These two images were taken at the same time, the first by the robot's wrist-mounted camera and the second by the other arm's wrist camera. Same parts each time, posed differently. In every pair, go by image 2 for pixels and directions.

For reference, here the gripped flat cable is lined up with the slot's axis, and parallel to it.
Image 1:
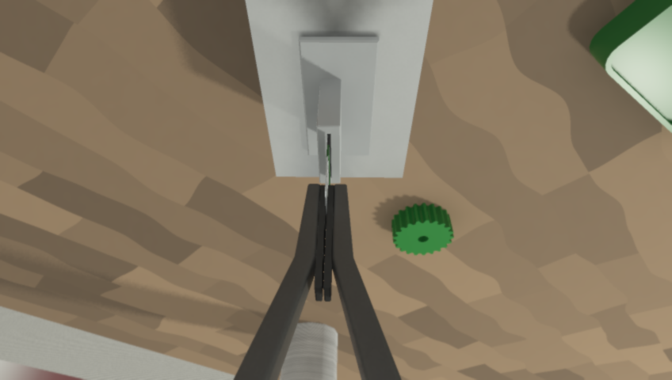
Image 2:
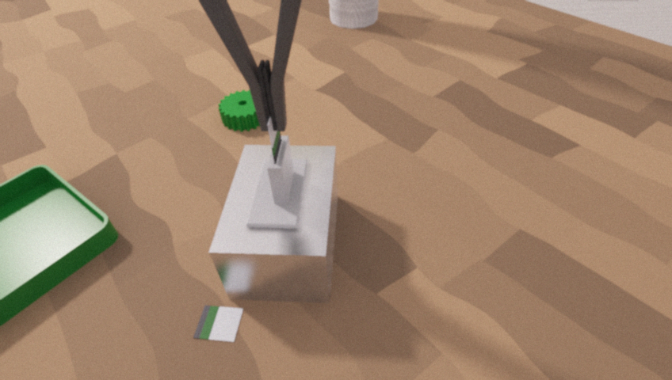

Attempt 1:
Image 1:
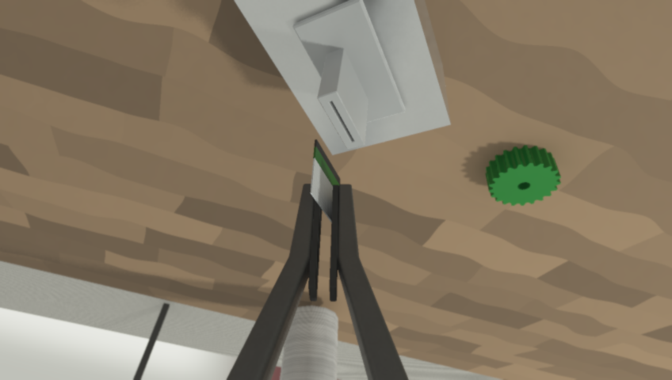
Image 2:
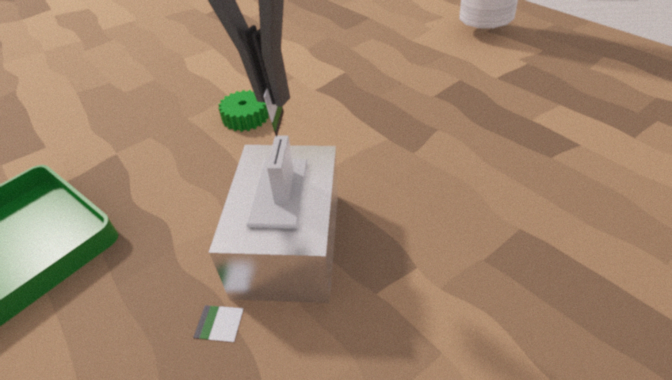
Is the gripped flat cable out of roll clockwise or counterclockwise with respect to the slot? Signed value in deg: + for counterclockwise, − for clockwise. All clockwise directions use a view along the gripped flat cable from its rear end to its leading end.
-1.5

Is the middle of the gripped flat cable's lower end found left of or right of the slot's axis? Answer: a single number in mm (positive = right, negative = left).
3.7

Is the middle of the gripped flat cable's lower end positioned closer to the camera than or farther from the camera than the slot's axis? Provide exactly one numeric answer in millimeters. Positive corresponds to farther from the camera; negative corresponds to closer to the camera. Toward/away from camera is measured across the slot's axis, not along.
-1.1

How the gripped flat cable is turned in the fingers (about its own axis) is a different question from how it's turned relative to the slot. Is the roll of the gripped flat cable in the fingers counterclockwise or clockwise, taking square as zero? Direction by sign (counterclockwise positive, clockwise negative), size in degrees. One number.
22.7

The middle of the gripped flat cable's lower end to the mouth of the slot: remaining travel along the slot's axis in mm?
20.2 mm

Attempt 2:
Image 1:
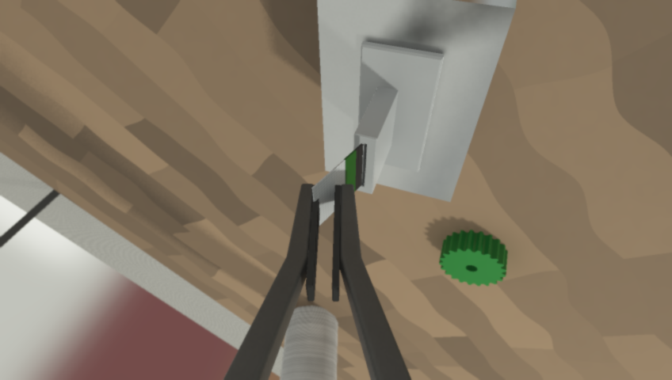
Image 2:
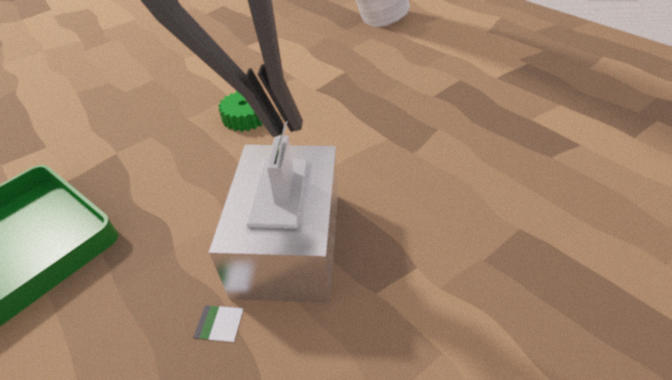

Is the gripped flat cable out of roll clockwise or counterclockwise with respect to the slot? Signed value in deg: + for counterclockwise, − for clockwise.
0.0

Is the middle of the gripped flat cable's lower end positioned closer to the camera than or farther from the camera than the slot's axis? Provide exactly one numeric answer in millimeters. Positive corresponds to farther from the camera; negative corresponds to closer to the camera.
-2.1

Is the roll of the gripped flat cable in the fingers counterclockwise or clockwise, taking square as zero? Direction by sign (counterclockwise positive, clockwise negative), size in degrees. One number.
1.1

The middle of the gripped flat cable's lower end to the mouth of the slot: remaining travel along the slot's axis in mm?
1.8 mm

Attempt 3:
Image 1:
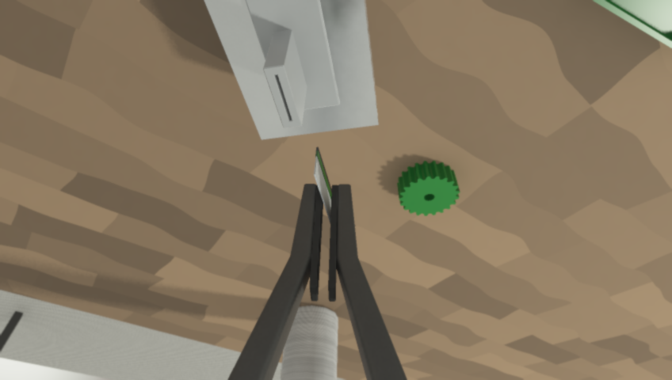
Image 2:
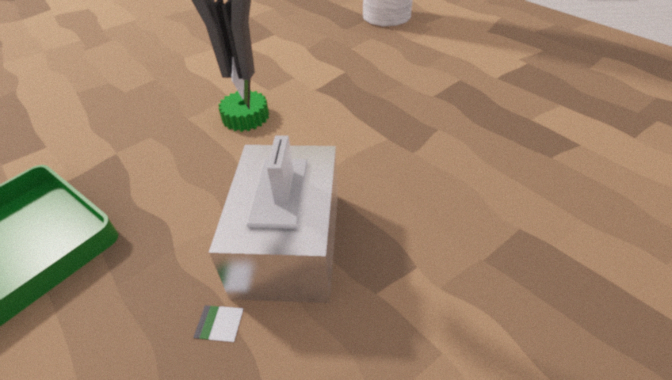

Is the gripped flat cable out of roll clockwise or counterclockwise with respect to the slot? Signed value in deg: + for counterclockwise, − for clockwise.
5.7

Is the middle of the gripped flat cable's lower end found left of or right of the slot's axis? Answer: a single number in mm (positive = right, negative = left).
-9.9

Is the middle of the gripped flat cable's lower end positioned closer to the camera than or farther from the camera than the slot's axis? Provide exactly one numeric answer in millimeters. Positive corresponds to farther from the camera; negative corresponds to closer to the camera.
20.9

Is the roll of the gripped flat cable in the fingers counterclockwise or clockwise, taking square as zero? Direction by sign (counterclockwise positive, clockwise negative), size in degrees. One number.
15.6

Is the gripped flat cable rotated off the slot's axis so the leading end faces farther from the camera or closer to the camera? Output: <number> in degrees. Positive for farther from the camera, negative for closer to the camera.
18.4

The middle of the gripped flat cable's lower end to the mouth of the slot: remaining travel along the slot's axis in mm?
28.8 mm

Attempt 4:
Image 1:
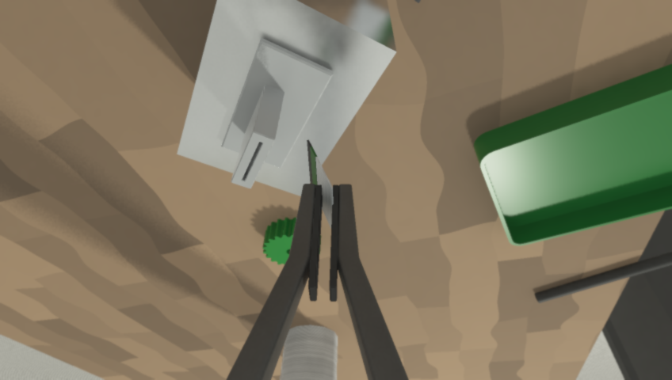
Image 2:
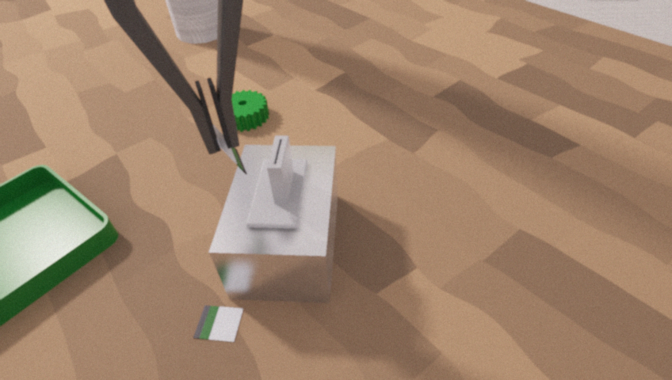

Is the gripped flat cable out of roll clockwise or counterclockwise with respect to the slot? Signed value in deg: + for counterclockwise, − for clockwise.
26.9

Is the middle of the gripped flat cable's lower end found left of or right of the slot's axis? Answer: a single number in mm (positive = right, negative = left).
-22.1

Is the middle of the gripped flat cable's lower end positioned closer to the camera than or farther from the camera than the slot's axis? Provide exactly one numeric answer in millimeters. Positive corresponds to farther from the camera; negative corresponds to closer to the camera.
-3.9

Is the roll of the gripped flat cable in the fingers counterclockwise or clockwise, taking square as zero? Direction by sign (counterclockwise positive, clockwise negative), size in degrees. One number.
0.1

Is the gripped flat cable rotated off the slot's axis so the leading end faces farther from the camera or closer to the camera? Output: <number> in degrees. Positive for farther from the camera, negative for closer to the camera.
5.1

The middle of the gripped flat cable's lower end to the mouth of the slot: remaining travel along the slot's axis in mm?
0.7 mm

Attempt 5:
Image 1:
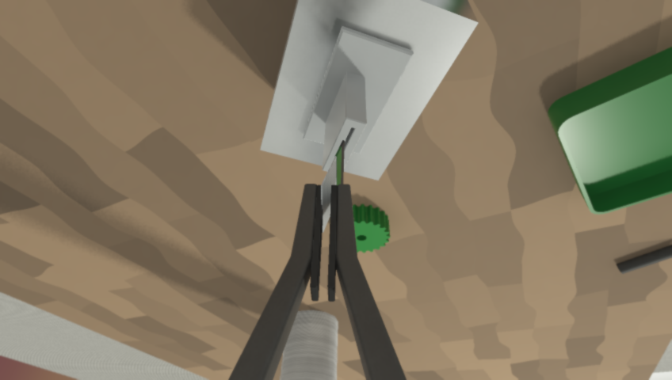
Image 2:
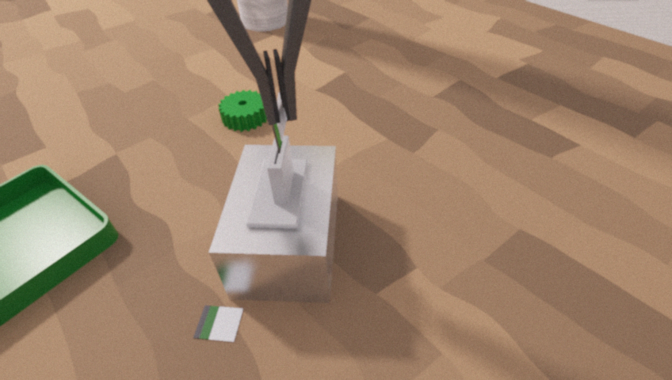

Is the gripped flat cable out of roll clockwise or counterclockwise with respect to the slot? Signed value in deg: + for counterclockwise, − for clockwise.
19.3

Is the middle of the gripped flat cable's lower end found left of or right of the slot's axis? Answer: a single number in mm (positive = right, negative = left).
-0.1

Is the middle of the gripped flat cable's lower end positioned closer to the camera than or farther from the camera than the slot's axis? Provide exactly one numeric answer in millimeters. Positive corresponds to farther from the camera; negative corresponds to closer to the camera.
0.1

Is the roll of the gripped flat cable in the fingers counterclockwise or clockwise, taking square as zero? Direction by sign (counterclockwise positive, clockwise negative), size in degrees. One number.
-0.9

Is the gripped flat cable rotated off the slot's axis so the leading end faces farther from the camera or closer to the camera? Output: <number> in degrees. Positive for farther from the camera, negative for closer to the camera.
6.0

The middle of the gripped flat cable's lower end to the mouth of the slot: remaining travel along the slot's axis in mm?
8.4 mm
